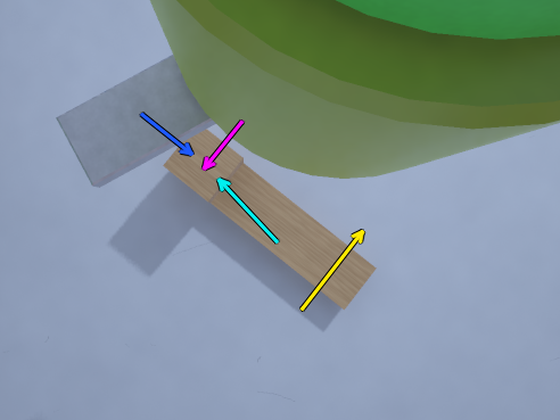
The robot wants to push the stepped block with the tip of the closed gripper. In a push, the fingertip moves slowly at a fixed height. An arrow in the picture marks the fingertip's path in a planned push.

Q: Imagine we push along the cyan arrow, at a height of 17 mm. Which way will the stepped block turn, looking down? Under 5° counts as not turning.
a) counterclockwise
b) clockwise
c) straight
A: c
